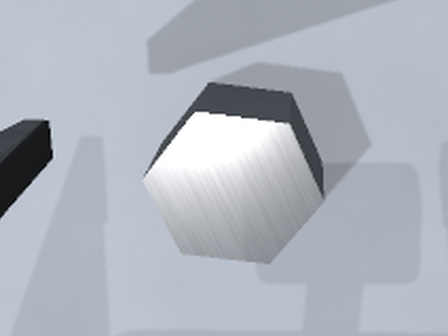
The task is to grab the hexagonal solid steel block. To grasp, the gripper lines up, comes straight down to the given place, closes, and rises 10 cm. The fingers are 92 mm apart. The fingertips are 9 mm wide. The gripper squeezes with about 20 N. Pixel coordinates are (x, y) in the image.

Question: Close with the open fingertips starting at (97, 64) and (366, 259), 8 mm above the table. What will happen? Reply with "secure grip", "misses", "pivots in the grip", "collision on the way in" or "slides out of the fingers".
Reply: secure grip
